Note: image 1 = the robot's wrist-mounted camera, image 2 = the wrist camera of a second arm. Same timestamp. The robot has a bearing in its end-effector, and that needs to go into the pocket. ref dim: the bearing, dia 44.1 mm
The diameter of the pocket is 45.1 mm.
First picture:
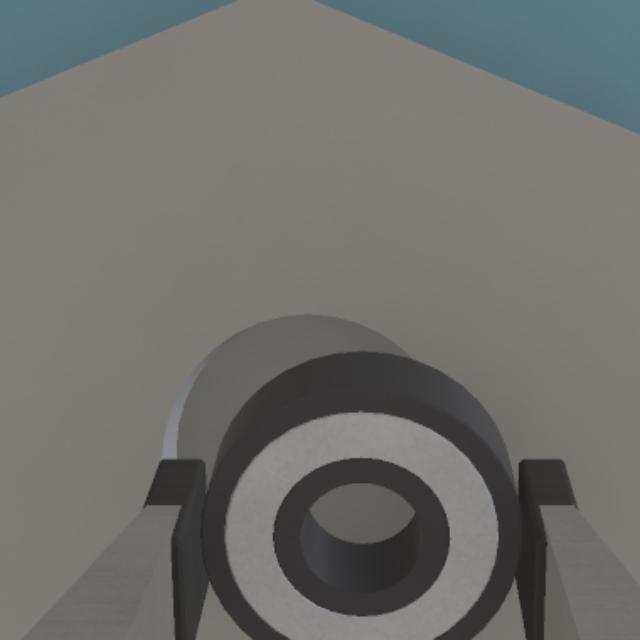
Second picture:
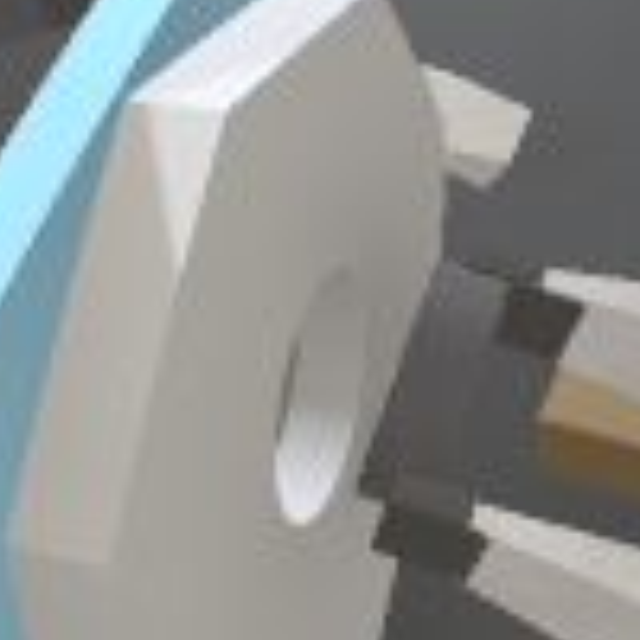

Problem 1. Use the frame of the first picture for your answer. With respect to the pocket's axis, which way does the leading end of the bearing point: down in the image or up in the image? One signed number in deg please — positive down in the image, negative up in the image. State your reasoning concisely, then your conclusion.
Leading end at [363, 492]
10 mm back along its center line: [361, 526]
If it were straight, that would be at [361, 504]
The difference has a component of 22.2 px down in the image
At about 7.29 px/mm, that's 22.2 / 7.29 = 3.0 mm
Its tail end leans asin(3.0 / 10) = 17° that way, so its leading end points up in the image
Answer: -17
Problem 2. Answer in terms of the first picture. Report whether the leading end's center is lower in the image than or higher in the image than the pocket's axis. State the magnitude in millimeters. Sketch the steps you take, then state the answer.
Leading end at [363, 492], pocket at [307, 461]
Gap along the axis ≈ 9.9 mm
Pushed straight in, it lands at [365, 480]
Its miss has a component of 19.8 px down in the image
Scale that way ≈ 6.56 px/mm
Offset = 19.8 / 6.56 = 3.0 mm
Answer: Lower, 3.0 mm
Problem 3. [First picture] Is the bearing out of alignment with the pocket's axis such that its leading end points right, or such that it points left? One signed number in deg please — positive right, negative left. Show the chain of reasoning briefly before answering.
Leading end at [363, 492]
10 mm back along its center line: [361, 526]
If it were straight, that would be at [361, 504]
The difference has a component of 0.7 px right
At about 7.2 px/mm, that's 0.7 / 7.2 = 0.1 mm
Its tail end leans asin(0.1 / 10) = 1° that way, so its leading end points left
Answer: -1
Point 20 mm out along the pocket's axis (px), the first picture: [297, 482]
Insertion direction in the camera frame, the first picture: [0.01, 0.06, 1.00]
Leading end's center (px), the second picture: [394, 376]
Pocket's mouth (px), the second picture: [323, 397]
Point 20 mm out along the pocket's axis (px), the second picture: [433, 417]
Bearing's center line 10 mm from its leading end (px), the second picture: [447, 395]
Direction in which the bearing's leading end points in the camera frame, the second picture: [-0.94, -0.33, -0.11]
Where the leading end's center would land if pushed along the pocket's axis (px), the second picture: [341, 367]
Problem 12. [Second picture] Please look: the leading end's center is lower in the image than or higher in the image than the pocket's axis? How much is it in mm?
Higher, 5.8 mm
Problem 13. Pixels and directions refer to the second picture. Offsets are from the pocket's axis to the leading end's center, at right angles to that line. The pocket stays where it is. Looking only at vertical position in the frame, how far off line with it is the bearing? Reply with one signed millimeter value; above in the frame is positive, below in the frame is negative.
+5.8 mm
